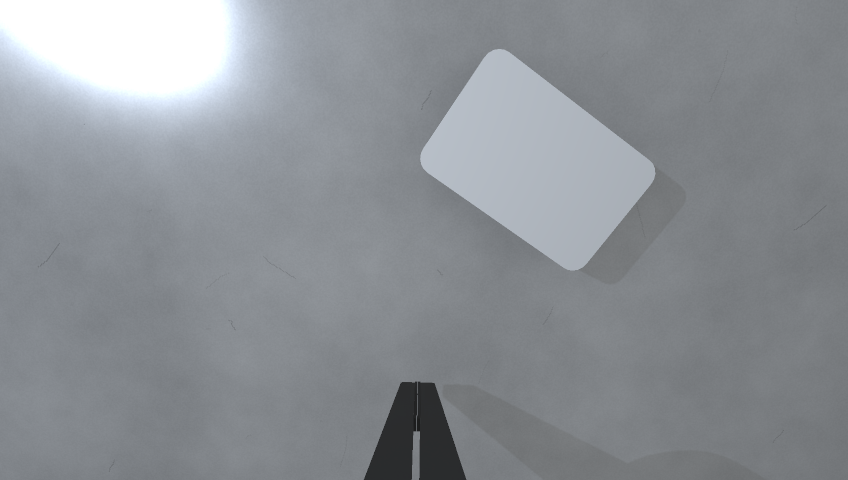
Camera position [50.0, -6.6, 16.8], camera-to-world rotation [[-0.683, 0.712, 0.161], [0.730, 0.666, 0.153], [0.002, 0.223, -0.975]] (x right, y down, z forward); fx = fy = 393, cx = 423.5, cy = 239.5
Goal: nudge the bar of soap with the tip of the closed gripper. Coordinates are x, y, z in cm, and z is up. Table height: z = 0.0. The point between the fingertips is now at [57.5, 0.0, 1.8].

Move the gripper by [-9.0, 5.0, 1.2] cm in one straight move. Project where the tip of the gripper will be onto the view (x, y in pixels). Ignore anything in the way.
[672, 331]

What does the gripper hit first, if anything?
Nothing

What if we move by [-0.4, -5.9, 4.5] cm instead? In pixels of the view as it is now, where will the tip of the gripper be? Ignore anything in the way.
[278, 348]

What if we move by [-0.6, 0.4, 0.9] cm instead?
[435, 397]
